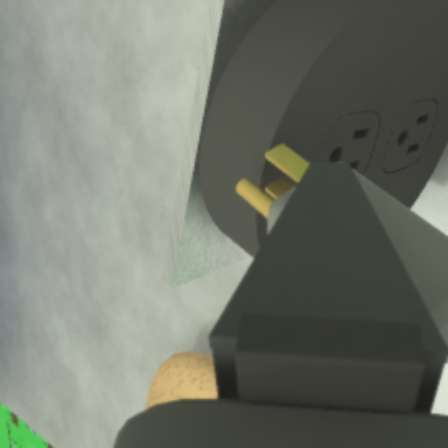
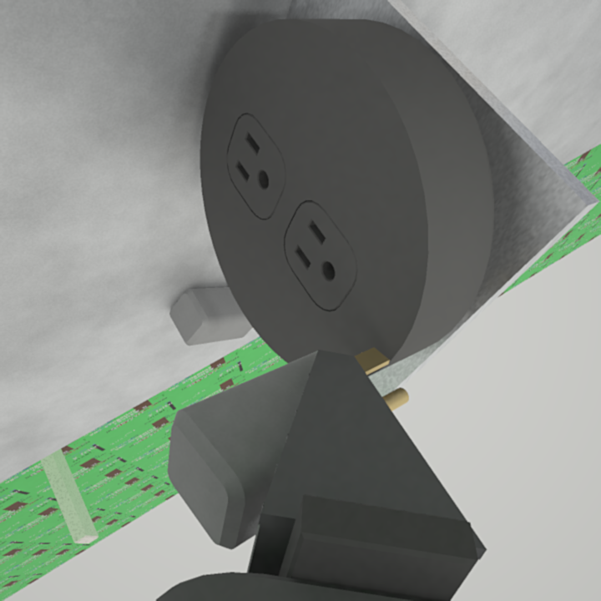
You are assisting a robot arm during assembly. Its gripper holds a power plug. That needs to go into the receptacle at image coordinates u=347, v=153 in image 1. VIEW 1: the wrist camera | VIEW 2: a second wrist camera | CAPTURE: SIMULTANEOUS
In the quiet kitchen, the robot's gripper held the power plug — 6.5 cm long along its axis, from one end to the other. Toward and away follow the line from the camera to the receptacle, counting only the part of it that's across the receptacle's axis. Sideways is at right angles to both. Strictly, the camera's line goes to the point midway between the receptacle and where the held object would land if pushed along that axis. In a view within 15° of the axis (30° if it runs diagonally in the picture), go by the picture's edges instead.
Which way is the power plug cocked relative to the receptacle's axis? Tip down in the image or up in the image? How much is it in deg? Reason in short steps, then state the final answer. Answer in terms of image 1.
Tip at (258, 175)
50 mm back along its center line: (398, 289)
If it were straight, that would be at (405, 275)
The difference has a component of 15.1 px down in the image
At about 4.45 px/mm, that's 15.1 / 4.45 = 3.4 mm
Its rear end leans asin(3.4 / 50) = 4° that way, so its tip points up in the image
Final answer: Up, 4°

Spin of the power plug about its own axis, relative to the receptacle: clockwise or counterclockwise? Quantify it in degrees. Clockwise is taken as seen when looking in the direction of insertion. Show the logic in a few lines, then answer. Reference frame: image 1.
Across its tip, its midline runs from (235, 188) to (281, 162)
Matched to the receptacle, that would run from (236, 180) to (279, 169)
So it's rolled about 19° counterclockwise
Final answer: Counterclockwise, 19°

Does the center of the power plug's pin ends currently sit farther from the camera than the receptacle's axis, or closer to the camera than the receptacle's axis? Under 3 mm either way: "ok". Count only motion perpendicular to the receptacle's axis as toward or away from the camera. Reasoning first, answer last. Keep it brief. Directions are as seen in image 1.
Image 1: tip at (258, 175), receptacle at (347, 153)
Image 2: tip at (388, 381), receptacle at (317, 257)
Let g be the gap along the axis, d the offset away from image 1's camera, and s the offset downward in image 1
s ≈ 19.8 mm
In image 1 it looks -18.1 mm out along the axis: 0.87 g + 0.5 d - 0.03 s = -18.1
In image 2 it looks 40.6 mm across the axis (down is positive): -1.0 d + 0.01 s = 40.6
Solving: g = 3.1 mm, d = -40.4 mm
Final answer: Closer

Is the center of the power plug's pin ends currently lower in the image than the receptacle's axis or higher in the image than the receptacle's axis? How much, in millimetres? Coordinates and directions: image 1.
Lower, 19.8 mm

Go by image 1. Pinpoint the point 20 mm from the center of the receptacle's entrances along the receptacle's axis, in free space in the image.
(394, 180)

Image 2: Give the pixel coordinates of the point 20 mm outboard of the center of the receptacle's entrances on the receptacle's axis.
(266, 272)

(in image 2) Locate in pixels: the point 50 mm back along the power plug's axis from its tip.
(250, 454)

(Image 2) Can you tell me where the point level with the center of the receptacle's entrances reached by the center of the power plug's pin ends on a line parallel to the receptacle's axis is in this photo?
(395, 378)

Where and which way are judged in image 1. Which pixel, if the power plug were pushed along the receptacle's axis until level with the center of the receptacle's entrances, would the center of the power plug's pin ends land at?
(251, 169)
